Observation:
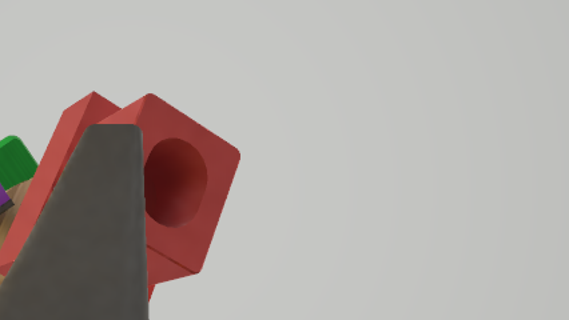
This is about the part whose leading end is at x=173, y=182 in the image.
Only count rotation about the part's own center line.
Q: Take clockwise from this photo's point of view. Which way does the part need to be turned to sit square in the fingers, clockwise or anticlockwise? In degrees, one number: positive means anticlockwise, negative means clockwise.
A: -30

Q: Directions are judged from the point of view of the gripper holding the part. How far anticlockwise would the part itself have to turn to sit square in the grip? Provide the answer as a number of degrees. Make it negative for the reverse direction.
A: +30
